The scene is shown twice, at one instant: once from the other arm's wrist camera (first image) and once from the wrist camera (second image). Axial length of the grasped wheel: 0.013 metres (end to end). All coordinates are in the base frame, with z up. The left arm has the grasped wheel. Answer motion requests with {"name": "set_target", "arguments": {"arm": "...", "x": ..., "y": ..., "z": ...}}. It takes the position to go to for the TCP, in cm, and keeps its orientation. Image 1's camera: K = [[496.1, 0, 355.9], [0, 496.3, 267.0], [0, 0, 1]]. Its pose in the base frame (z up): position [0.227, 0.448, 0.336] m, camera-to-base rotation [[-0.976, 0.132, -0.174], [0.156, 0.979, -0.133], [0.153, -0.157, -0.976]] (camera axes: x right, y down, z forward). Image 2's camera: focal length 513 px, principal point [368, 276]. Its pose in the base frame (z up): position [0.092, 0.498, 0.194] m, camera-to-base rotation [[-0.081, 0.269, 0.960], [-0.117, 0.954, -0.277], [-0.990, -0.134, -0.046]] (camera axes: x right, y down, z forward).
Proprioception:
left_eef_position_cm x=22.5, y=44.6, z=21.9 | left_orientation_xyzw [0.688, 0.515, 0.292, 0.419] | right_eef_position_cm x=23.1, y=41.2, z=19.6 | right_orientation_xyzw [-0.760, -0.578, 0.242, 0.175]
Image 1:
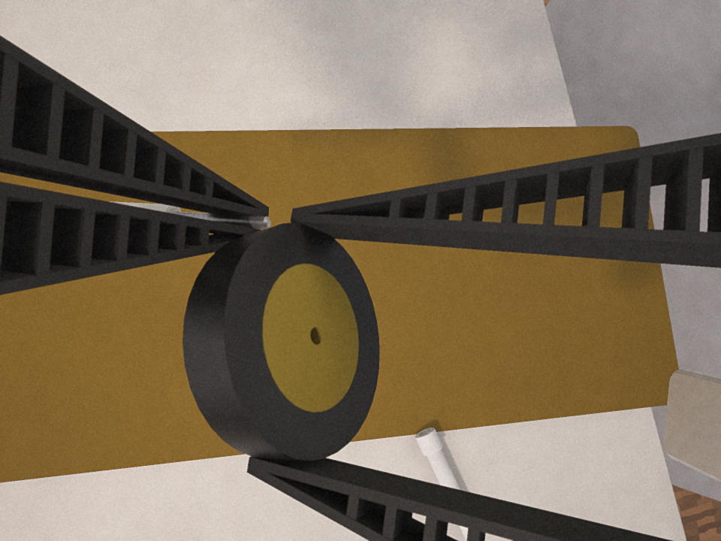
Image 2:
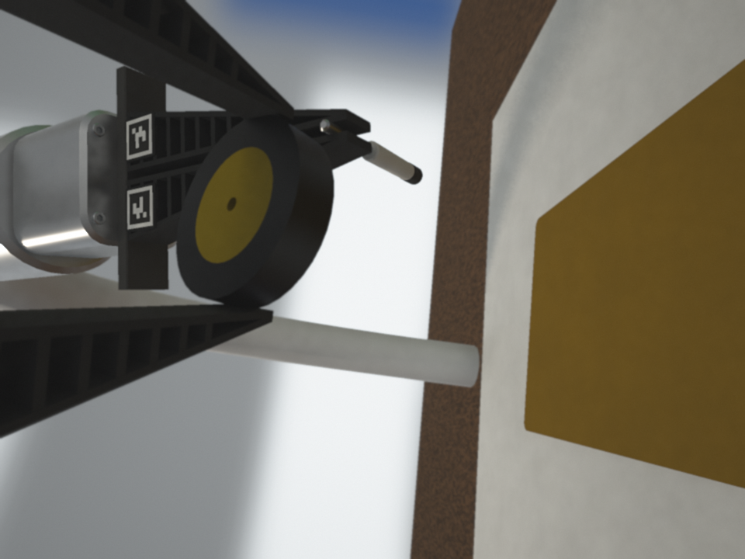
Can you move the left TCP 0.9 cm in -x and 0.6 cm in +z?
{"name": "set_target", "arguments": {"arm": "left", "x": 21.6, "y": 44.6, "z": 22.5}}
